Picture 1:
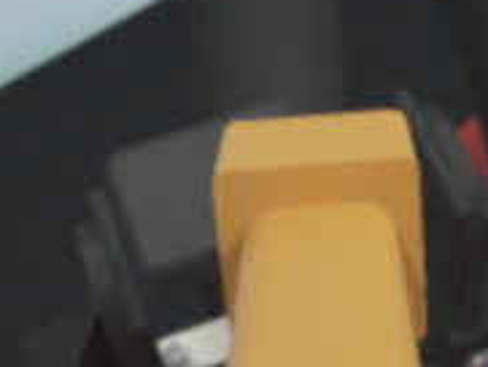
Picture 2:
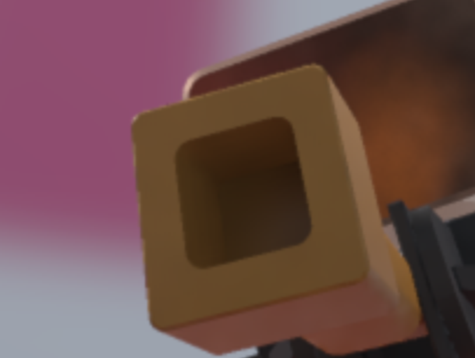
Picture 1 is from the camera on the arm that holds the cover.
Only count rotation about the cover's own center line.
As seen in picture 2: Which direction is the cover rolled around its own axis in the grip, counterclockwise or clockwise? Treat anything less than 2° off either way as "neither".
Clockwise

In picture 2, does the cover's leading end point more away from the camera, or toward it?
Toward
